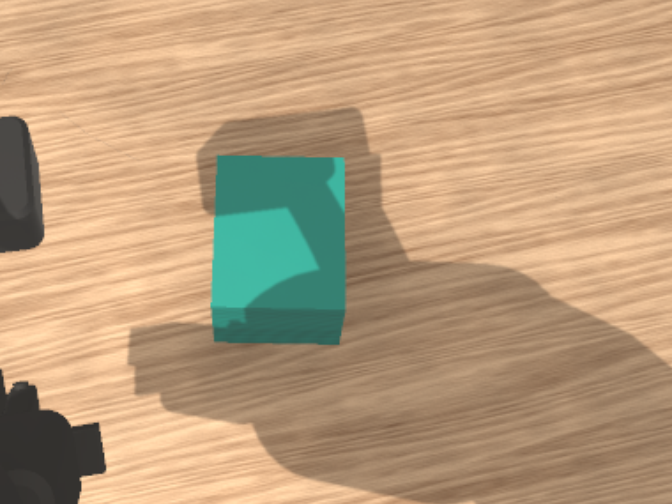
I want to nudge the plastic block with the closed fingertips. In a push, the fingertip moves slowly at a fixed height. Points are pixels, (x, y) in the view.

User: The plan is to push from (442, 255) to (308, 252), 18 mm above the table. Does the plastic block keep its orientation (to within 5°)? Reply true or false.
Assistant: true
